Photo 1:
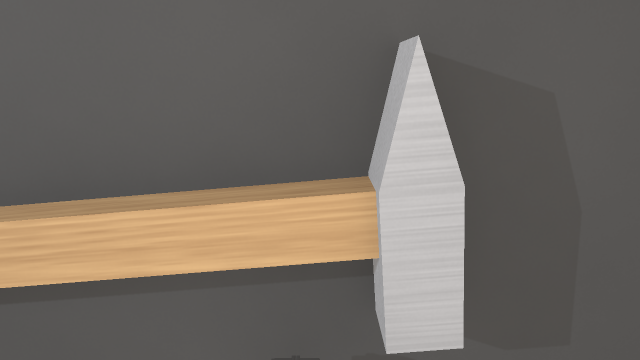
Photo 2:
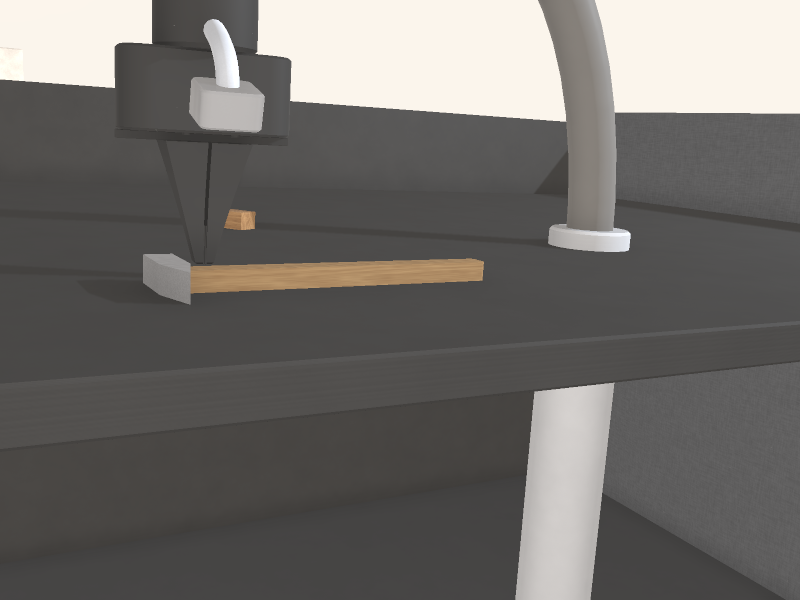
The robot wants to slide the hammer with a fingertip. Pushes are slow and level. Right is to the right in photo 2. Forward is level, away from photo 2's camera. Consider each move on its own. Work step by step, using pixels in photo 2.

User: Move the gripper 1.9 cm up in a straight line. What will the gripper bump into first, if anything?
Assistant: Path of the gripper's tip: (202, 262) to (203, 236)
Height above the table: 1.1 cm to 3.0 cm
Nothing is in the way.
Answer: Nothing

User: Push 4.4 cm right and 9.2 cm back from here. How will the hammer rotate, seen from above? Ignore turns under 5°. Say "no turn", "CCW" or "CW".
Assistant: Center of mass: (202, 275)
Path: (202, 262) to (239, 288)
Looking along the push, its line passes 1.0 cm left of the center of mass.
Pushing on the left turns it clockwise.
Answer: CW

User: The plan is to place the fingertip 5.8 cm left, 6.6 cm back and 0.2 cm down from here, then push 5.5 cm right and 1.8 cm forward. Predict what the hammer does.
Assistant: Center of mass: (202, 275)
Path: (91, 276) to (183, 276)
The line of the push goes through the center of mass.
That leaves almost no lever to turn it.
Answer: It slides along with almost no turn.
